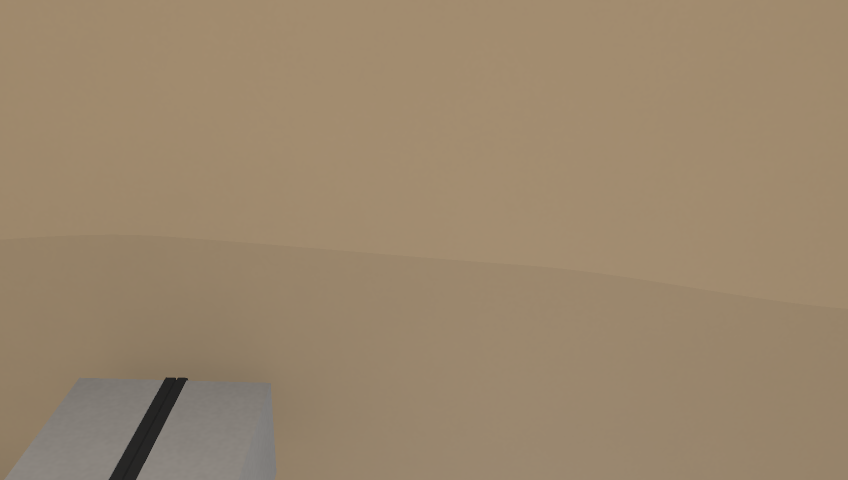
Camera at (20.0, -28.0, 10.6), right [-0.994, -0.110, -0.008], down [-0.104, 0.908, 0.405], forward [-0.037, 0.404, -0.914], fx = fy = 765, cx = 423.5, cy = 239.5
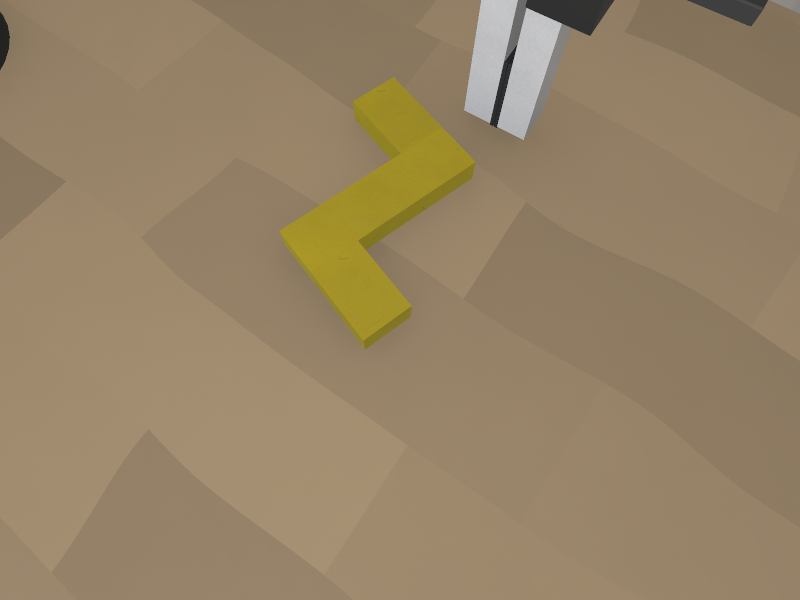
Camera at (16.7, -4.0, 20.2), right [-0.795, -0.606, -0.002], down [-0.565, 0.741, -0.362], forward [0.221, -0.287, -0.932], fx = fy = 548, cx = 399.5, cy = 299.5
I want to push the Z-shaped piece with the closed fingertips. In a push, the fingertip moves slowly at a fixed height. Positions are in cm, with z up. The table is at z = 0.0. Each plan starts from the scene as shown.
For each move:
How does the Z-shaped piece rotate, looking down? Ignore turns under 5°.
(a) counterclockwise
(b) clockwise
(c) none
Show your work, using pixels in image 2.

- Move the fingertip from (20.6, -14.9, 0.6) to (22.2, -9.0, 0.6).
Center of mass: (380, 203)
Path: (486, 222) to (365, 307)
Looking along the push, its line passes 3.4 cm left of the center of mass.
Pushing on the left turns it clockwise.
Answer: b

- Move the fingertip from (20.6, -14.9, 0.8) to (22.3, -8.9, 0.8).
Center of mass: (380, 203)
Path: (485, 219) to (361, 306)
Looking along the push, its line passes 3.3 cm left of the center of mass.
Pushing on the left turns it clockwise.
Answer: b

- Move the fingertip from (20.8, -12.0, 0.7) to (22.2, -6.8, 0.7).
Center of mass: (380, 203)
Path: (441, 270) to (326, 352)
Looking along the push, its line passes 3.9 cm left of the center of mass.
Pushing on the left turns it clockwise.
Answer: b
